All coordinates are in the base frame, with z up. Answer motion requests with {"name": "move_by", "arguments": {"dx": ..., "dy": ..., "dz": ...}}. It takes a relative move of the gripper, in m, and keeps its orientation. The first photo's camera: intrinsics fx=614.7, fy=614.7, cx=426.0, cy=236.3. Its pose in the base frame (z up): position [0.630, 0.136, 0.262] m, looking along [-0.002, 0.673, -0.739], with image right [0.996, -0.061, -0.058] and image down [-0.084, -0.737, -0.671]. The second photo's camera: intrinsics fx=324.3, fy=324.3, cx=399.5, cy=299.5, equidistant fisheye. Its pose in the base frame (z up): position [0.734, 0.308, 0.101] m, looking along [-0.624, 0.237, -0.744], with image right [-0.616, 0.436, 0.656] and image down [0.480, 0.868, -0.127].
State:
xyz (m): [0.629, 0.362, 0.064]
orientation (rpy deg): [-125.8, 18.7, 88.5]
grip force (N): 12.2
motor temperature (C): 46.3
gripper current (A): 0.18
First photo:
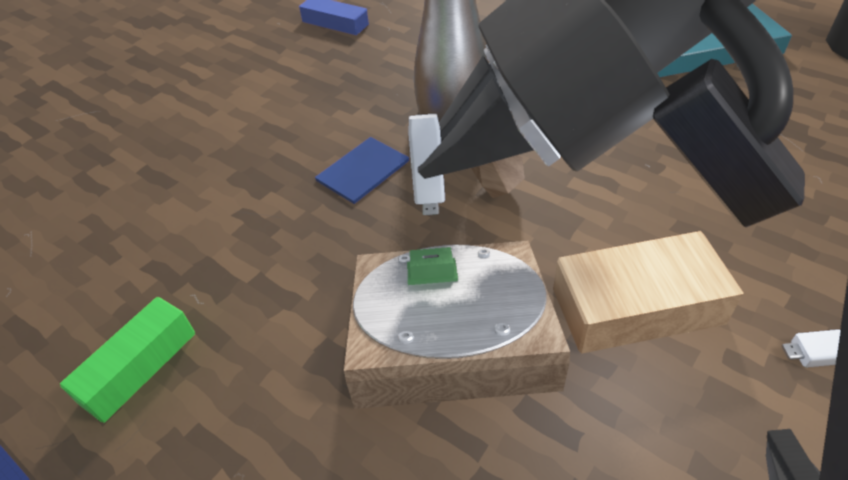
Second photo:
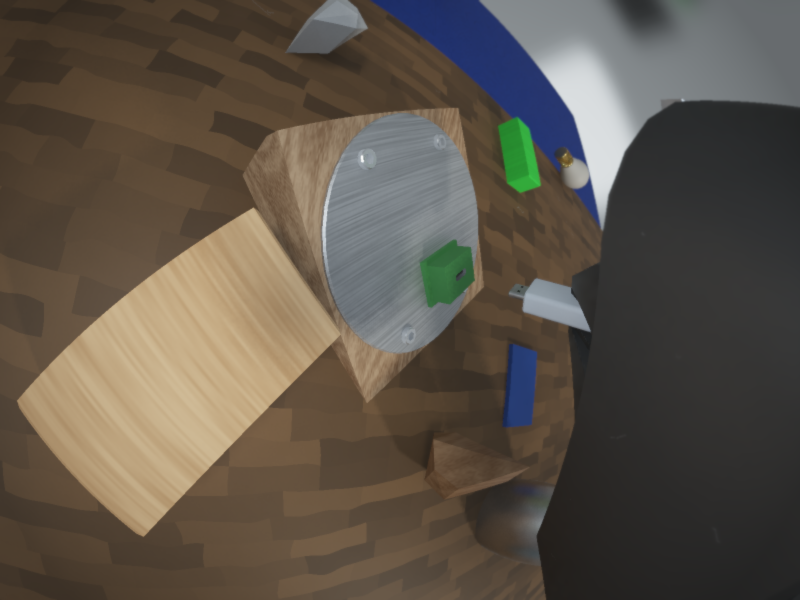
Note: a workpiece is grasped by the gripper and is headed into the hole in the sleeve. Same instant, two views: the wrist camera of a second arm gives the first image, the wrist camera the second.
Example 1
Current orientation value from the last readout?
[-125.8, 18.7, 88.5]
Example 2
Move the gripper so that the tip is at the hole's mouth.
{"name": "move_by", "arguments": {"dx": -0.002, "dy": -0.010, "dz": -0.021}}
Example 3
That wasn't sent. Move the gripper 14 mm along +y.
{"name": "move_by", "arguments": {"dx": 0.000, "dy": 0.014, "dz": 0.000}}
